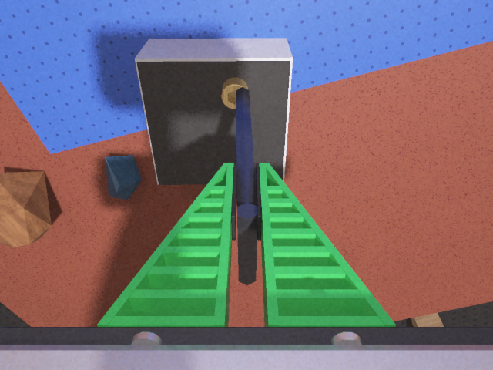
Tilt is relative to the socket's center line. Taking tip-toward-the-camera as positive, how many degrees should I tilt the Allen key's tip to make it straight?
-4 degrees

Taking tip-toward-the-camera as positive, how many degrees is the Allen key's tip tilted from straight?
4 degrees

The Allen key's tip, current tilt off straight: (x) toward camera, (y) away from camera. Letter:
x

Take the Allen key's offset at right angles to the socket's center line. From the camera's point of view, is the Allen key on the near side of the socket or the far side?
The near side.

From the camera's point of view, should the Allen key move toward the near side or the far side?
Toward the far side.

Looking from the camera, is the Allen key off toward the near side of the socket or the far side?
Near side

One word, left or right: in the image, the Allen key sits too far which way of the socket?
right

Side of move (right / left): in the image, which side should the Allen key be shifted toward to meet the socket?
Left
